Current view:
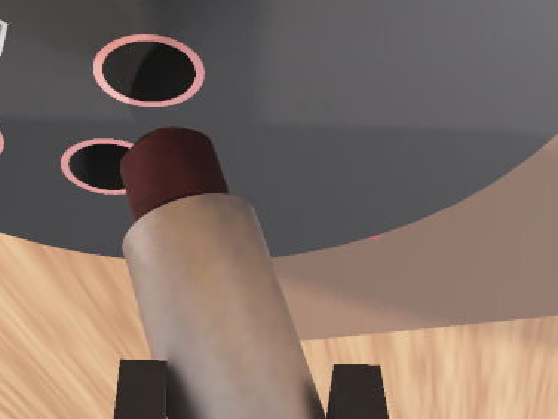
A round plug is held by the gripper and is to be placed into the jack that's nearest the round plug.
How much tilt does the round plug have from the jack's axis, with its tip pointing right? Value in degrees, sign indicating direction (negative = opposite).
-16.4
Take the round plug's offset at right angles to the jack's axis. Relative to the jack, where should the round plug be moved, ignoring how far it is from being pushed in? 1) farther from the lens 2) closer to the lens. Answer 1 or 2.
1
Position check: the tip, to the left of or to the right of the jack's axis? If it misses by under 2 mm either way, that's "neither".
right
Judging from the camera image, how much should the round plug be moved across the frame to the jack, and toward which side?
2.6 mm toward the left
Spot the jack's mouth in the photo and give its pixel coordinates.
[149, 72]
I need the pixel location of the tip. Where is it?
[163, 147]
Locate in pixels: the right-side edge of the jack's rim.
[195, 75]
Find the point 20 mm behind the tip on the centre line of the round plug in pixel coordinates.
[201, 272]
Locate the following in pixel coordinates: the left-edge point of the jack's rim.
[102, 69]
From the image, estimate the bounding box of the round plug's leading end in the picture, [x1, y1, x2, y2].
[131, 126, 195, 167]
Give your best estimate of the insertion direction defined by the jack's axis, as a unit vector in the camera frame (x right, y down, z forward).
[0.01, -0.87, 0.50]
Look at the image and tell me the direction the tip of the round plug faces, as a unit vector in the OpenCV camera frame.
[-0.27, -0.85, 0.46]
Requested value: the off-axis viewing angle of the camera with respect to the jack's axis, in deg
50.1
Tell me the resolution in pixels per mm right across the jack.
6.9
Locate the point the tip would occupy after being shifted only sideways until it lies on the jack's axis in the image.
[144, 153]
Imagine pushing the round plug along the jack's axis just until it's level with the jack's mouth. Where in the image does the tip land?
[167, 65]
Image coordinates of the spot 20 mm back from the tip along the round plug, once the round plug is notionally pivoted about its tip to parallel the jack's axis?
[157, 275]
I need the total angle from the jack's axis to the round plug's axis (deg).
16.4
